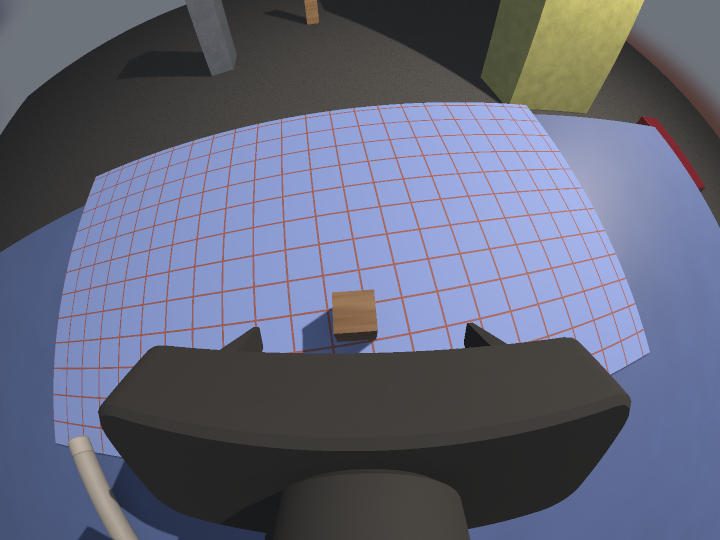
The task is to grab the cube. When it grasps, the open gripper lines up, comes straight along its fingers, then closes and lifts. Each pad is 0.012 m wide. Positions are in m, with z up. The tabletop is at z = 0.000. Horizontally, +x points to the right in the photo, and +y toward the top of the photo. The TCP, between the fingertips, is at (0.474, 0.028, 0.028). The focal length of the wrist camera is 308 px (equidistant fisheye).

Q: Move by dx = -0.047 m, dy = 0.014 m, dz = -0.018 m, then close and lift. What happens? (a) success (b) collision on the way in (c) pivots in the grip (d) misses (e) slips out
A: b
